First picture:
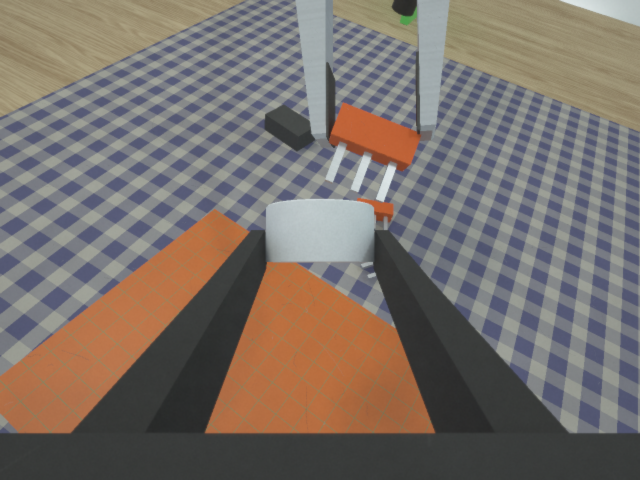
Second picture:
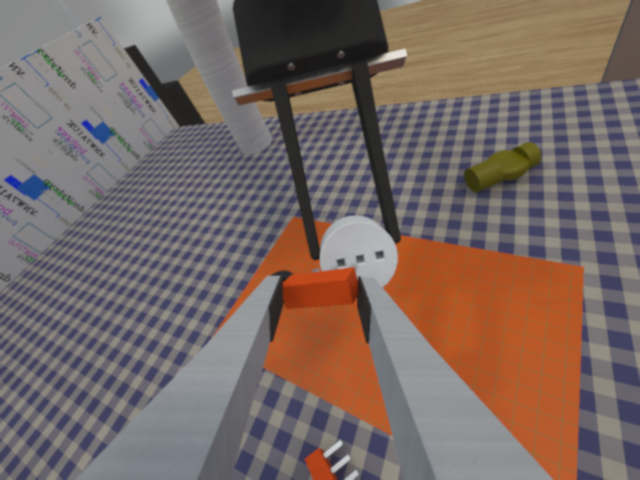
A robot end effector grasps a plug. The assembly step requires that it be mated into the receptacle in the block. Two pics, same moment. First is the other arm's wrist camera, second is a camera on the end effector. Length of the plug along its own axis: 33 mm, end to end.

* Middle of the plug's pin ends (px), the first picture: [353, 191]
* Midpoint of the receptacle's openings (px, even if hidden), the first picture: [317, 207]
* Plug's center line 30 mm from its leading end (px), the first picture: [377, 129]
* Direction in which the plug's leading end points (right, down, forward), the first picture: [-0.35, 0.93, -0.07]
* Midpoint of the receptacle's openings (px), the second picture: [360, 259]
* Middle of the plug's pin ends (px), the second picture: [335, 268]
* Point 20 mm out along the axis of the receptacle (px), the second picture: [365, 270]
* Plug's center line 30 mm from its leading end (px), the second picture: [316, 291]
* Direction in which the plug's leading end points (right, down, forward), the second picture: [0.35, -0.30, 0.89]
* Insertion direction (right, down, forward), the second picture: [0.01, -0.23, 0.97]
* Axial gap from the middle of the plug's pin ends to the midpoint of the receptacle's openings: 7 mm
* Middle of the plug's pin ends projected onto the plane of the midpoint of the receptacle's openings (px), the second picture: [334, 264]
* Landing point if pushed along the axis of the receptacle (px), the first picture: [353, 207]
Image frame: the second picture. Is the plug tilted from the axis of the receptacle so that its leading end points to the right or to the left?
Right
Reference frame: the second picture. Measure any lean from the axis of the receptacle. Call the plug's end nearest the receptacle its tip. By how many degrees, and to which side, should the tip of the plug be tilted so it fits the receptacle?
20.8° to the left
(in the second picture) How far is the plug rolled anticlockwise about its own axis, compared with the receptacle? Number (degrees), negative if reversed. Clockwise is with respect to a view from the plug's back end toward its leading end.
3.3
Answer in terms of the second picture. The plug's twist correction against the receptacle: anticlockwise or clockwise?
The twist correction is clockwise.
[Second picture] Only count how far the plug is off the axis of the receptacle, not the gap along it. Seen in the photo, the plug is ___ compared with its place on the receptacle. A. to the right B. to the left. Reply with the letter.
B
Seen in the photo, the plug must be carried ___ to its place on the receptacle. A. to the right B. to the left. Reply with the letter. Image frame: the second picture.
A
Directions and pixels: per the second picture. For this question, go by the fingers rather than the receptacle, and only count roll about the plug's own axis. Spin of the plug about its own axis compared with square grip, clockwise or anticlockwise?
Anticlockwise
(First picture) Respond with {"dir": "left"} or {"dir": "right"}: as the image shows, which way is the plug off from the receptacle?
{"dir": "right"}
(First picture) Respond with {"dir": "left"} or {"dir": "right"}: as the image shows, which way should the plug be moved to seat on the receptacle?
{"dir": "left"}
